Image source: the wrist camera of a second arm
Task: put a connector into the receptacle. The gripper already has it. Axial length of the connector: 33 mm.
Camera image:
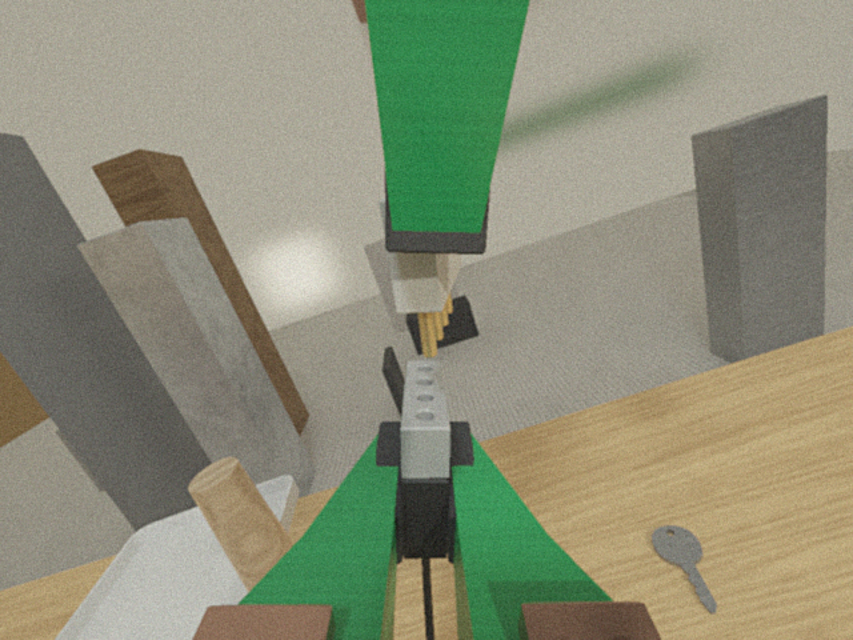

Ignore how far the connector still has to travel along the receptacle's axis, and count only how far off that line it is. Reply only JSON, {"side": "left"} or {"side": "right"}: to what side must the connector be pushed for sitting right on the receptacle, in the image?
{"side": "left"}
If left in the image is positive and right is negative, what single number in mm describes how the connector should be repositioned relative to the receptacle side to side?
+3.5 mm
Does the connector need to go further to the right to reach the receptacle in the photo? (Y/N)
N
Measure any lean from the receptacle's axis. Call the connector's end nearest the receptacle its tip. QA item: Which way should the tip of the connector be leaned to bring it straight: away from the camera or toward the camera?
The tip should be leaned 5° toward the camera.
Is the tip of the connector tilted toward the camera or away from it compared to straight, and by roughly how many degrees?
Away from the camera, 5°
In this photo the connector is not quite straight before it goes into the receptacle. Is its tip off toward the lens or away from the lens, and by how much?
Away from the lens, 5°
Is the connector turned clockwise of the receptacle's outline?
Yes.
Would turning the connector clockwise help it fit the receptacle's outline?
No.
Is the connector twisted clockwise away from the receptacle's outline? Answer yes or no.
Yes
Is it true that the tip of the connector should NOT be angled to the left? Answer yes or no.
no
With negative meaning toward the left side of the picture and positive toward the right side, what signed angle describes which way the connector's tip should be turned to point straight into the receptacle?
-7°
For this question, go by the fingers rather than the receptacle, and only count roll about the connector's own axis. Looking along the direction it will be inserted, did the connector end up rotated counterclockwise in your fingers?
No
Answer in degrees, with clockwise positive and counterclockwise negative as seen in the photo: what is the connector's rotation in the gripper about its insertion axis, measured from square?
+13°
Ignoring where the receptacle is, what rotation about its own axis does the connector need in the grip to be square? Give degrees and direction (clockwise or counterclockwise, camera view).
13° counterclockwise
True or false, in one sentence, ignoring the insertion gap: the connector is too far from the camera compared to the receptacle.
True, it is too far from the camera.
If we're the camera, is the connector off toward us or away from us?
away from us
